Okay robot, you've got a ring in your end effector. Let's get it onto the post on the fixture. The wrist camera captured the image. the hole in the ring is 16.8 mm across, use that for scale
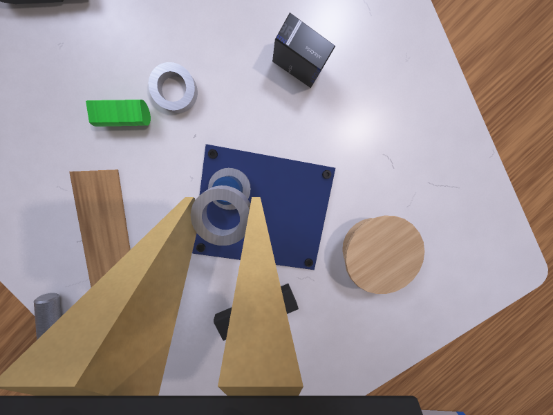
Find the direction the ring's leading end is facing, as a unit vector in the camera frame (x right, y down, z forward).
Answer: [0.00, -0.29, 0.96]

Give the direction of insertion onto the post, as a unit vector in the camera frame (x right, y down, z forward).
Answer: [-0.07, -0.15, 0.99]

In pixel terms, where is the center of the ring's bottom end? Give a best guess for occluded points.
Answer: (224, 213)

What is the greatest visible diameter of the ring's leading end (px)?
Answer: 57

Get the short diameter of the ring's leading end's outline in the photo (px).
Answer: 52

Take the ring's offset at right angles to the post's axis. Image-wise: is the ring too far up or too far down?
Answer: Too far down

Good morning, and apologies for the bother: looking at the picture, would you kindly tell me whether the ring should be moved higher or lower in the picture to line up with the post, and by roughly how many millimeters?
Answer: Higher, by 8.6 mm

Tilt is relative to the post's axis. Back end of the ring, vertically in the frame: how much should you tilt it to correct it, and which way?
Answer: 8.1°, up

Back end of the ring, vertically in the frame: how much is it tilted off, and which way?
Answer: 8.1°, down

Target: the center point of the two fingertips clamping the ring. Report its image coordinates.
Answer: (225, 206)

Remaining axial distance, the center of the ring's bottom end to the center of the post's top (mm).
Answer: Unclear from nearly end-on: about 18 to 32 mm. A side view would settle it.

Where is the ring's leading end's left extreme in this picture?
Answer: (196, 213)

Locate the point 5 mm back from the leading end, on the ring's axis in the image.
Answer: (221, 216)

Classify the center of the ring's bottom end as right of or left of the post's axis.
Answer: Right

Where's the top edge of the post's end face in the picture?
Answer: (225, 180)

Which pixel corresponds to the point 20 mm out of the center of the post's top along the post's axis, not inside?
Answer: (219, 194)

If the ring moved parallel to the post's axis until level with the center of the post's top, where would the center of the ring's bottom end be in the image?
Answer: (230, 206)

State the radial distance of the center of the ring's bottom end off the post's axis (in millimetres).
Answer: 9.0
